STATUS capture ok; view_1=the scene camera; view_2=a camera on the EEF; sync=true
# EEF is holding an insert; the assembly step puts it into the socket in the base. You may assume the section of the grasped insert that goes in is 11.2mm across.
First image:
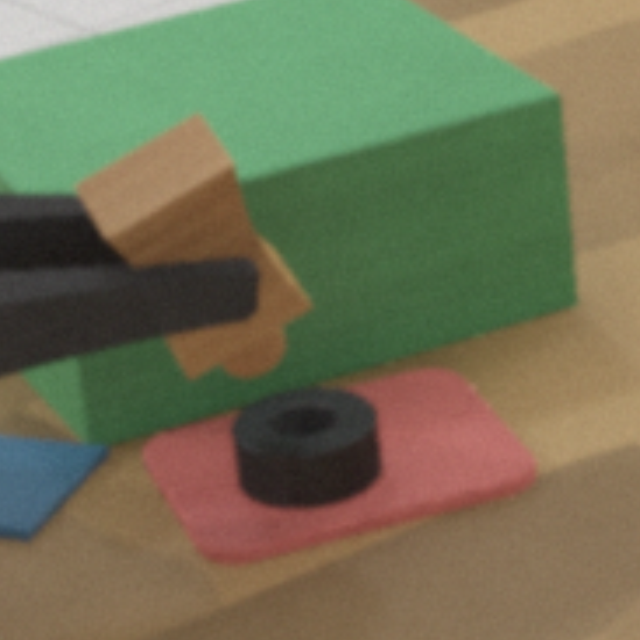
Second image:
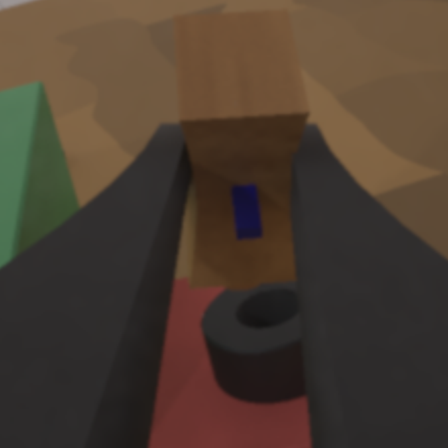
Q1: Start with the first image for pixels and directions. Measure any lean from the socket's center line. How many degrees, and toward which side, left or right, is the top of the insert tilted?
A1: 17 degrees, left

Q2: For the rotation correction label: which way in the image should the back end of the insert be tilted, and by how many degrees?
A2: Right, 17°

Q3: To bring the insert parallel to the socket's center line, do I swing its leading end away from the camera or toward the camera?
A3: Toward

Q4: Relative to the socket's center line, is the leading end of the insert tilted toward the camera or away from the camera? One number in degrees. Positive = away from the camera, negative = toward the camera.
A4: 16

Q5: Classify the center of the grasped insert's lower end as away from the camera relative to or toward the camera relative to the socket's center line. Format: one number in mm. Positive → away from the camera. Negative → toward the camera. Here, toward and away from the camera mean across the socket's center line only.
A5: 1
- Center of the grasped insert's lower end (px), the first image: (256, 354)
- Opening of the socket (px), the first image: (304, 419)
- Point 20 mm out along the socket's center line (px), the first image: (290, 309)
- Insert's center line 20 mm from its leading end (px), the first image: (207, 269)
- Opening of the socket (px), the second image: (269, 307)
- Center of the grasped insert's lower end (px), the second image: (239, 265)
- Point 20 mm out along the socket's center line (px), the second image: (243, 202)
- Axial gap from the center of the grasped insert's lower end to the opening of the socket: 12 mm
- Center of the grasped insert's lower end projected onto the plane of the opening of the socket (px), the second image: (255, 330)
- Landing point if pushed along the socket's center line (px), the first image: (264, 421)

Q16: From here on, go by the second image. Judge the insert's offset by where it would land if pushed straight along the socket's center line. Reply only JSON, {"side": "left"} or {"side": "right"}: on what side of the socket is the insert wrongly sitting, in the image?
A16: {"side": "left"}

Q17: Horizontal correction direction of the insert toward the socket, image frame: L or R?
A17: R
